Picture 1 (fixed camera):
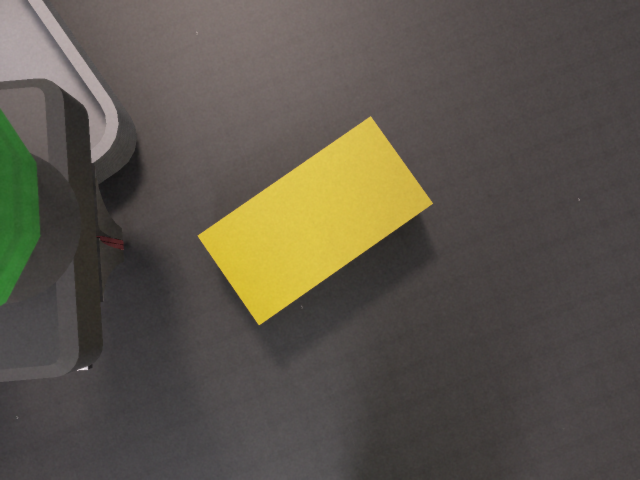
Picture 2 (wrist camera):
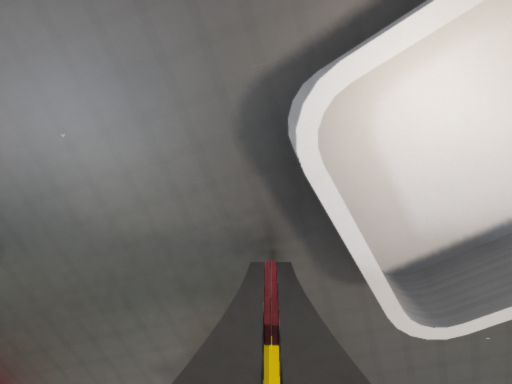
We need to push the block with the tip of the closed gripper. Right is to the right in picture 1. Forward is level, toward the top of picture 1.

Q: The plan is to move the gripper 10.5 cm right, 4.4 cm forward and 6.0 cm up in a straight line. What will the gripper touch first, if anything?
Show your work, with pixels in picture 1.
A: Path of the gripper's tip: (114, 245) to (313, 137)
Height above the table: 0.9 cm to 6.9 cm
Nothing is in the way.
Answer: Nothing
